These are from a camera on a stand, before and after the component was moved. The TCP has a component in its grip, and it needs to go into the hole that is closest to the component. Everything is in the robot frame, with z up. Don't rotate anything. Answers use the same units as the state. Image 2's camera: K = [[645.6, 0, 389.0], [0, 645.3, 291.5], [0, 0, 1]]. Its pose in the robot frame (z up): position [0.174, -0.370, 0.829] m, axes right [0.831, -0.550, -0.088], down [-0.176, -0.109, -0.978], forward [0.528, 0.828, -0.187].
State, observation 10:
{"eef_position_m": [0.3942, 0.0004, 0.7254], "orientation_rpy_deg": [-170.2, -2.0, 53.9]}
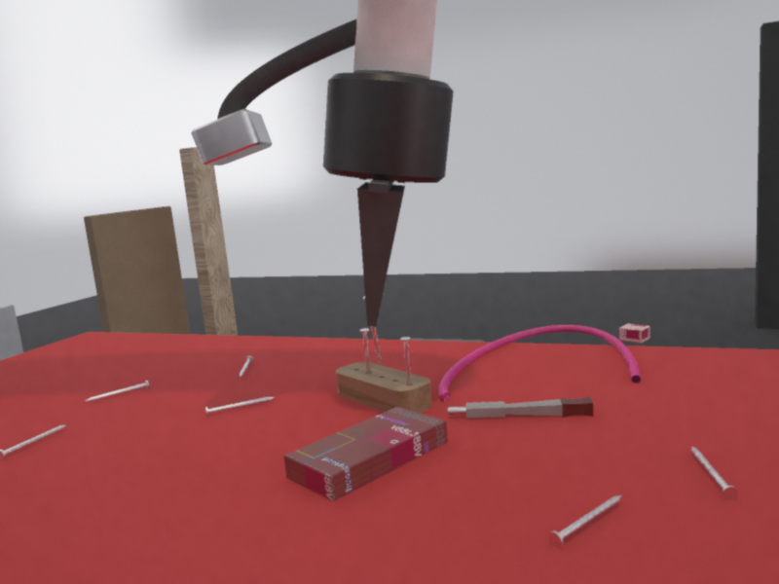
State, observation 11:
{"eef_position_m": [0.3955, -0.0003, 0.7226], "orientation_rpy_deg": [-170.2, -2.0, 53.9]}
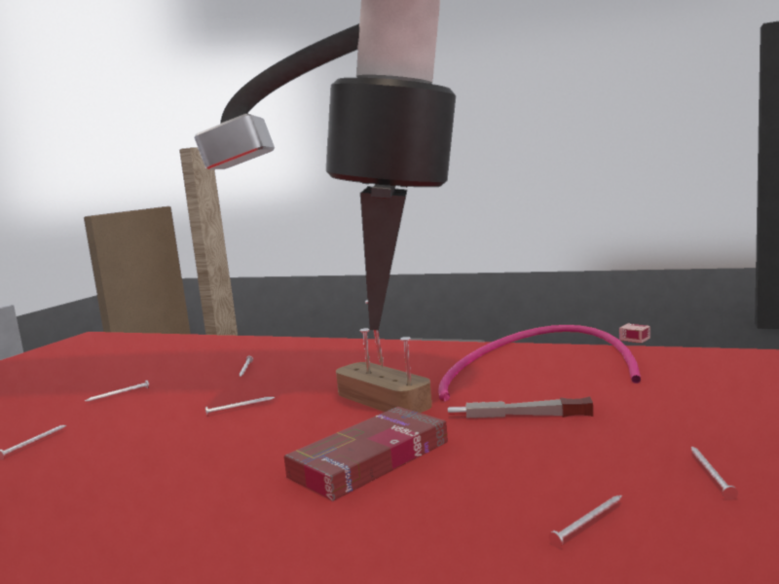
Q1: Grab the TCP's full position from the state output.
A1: [0.3955, -0.0003, 0.7226]

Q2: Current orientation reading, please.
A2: [-170.2, -2.0, 53.9]

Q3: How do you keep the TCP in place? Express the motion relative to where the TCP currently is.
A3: [0.0000, 0.0000, 0.0000]

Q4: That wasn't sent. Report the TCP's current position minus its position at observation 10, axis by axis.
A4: [0.0013, -0.0007, -0.0028]
